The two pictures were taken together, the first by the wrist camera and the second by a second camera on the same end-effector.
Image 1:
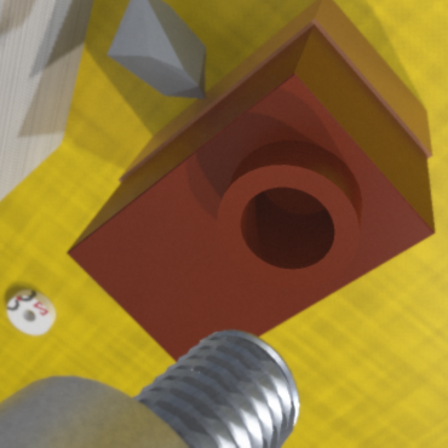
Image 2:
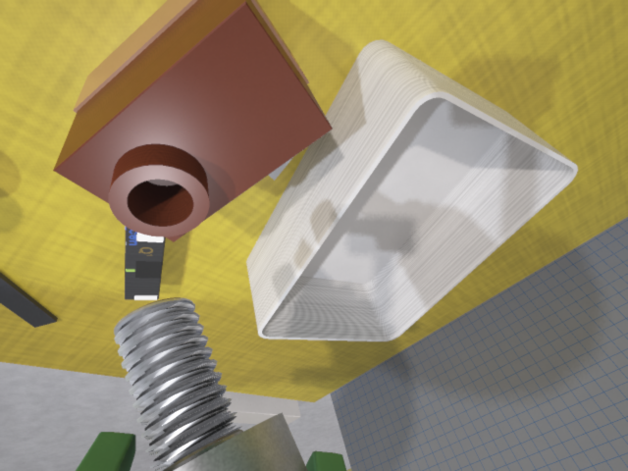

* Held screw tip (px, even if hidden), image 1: (245, 385)
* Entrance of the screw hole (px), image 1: (286, 229)
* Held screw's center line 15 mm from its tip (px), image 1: (196, 437)
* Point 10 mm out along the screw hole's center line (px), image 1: (280, 254)
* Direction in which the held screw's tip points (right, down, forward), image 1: [0.48, -0.14, 0.86]
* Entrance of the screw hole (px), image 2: (161, 204)
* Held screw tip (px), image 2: (155, 316)
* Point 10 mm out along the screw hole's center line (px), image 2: (160, 224)
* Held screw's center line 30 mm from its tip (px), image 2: (195, 435)
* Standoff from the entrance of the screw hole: 46 mm
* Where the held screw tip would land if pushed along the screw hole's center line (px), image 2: (161, 202)
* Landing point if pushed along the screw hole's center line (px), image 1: (286, 232)
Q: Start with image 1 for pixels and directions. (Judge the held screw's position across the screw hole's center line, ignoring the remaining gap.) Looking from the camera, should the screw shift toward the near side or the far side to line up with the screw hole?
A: Near side
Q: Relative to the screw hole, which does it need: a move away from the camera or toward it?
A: toward
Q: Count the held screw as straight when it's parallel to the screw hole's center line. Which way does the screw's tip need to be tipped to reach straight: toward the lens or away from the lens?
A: Toward the lens, by 9°.
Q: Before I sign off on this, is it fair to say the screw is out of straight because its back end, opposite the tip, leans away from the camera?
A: No
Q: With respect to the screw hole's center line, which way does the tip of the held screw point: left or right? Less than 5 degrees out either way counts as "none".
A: Right
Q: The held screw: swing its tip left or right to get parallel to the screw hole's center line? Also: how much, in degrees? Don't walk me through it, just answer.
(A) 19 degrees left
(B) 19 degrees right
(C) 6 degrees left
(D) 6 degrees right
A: A
